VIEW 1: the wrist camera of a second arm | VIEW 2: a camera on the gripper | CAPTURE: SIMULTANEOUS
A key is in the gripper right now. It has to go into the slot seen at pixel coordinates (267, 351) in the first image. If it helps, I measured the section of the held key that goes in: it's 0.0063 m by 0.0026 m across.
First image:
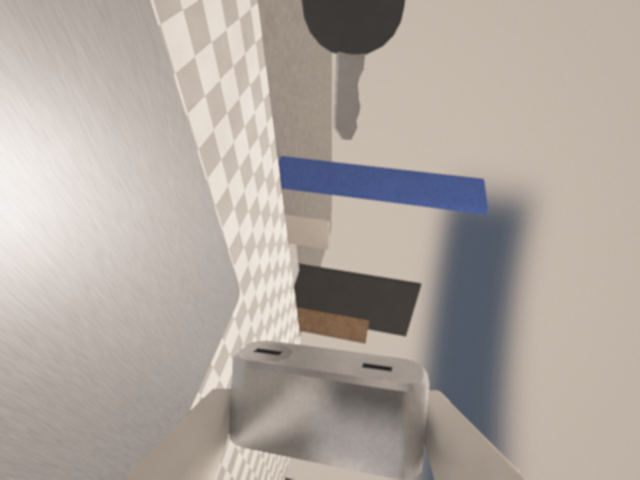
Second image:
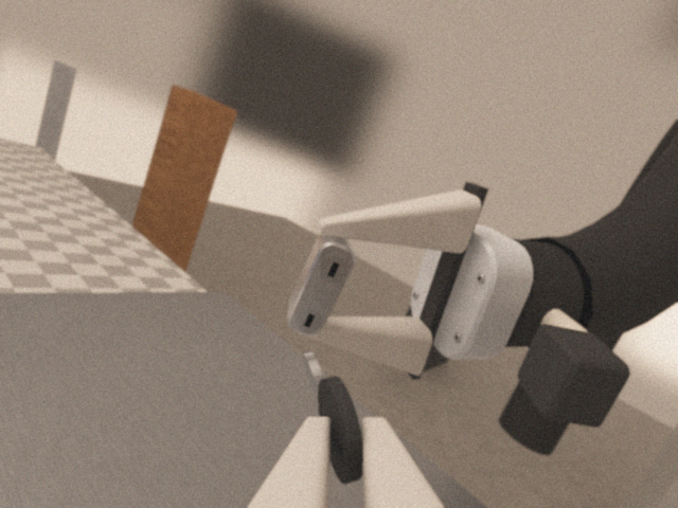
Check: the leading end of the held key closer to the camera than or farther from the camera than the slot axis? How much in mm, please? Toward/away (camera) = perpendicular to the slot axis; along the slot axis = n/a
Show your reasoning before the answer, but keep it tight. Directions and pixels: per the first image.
The first image: tip at (346, 139), slot at (267, 351)
The second image: tip at (305, 353), slot at (309, 320)
Let g be the gap along the axis, d the offset away from the first image's camera, and s the offset to the right in the first image
s ≈ 16.5 mm
In the first image it looks 51.1 mm out along the axis: 0.94 g + 0.35 d - 0.03 s = 51.1
In the second image it looks -1.3 mm across the axis (right is positive): -0.98 d + 0.18 s = -1.3
Solving: g = 53.3 mm, d = 4.4 mm
Final answer: Farther, 4.4 mm
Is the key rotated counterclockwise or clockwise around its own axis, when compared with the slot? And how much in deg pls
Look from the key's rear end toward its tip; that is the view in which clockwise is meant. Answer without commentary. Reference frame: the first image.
Counterclockwise, 25 degrees
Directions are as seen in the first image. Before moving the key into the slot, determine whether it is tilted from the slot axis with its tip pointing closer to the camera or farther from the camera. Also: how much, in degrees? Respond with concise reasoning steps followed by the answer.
If it were straight, the key would be seen about 102° from end-on
It's seen about 87° from end-on
Its rear end leans 102 - 87 = 15° closer to the camera, so its tip points farther from the camera
Final answer: Farther, 15 degrees
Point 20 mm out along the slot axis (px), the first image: (271, 271)
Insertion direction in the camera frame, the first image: [-0.06, 1.00, 0.06]
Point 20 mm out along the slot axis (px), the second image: (309, 344)
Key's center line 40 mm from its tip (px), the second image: (352, 459)
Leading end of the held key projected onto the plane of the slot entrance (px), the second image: (305, 286)
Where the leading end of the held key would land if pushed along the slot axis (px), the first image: (333, 348)
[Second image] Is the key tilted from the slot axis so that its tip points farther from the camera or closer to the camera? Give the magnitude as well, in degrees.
Closer, 4 degrees
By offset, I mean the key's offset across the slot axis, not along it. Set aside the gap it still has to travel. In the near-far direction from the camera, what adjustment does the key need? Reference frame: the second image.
Move it farther from the camera.
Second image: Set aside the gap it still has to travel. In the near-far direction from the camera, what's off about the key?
It's too near the camera.
